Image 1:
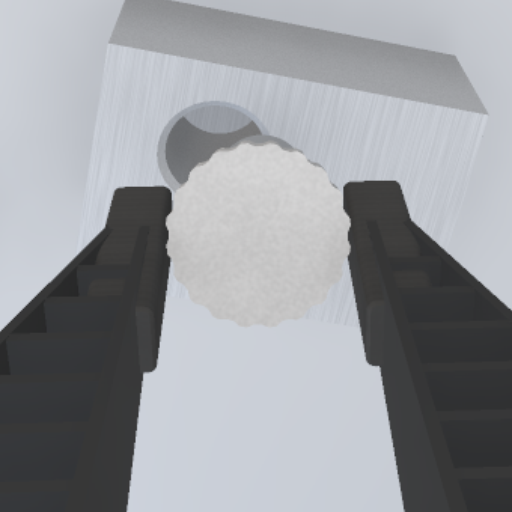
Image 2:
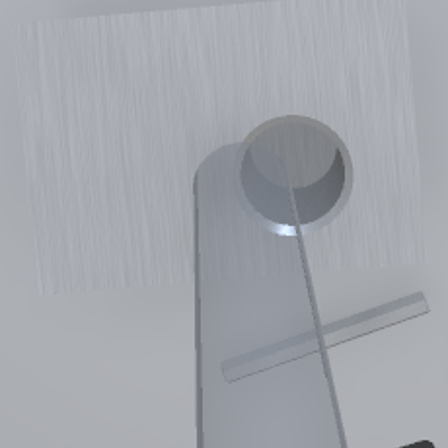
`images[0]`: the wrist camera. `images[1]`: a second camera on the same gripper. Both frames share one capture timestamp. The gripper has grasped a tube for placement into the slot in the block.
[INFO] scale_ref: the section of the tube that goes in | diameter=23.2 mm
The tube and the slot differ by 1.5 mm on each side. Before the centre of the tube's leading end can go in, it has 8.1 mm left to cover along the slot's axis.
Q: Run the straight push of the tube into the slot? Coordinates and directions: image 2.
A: No. Swing the tube's tail end 7 degrees left and 19 degrees up in the image, pivoting on its tip. Shift the tube 12 mm right. Then guide it straight in.
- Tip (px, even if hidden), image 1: [261, 180]
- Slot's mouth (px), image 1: [215, 155]
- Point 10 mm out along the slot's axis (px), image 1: [214, 171]
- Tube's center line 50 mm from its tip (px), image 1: [260, 200]
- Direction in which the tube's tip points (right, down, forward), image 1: [-0.01, -0.03, 1.00]
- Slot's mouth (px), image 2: [292, 175]
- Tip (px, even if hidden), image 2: [241, 183]
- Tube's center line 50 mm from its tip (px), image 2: [257, 325]
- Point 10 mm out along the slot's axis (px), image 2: [292, 184]
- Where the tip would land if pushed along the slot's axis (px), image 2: [243, 176]
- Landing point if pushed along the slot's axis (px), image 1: [261, 167]
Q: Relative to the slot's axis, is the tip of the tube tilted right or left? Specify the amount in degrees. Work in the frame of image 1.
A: Right, 2 degrees
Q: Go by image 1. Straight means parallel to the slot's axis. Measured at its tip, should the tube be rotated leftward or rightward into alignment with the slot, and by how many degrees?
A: Leftward, 2°
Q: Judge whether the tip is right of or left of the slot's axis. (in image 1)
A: Right
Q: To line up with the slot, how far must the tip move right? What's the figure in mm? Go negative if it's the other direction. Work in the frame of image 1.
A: -12
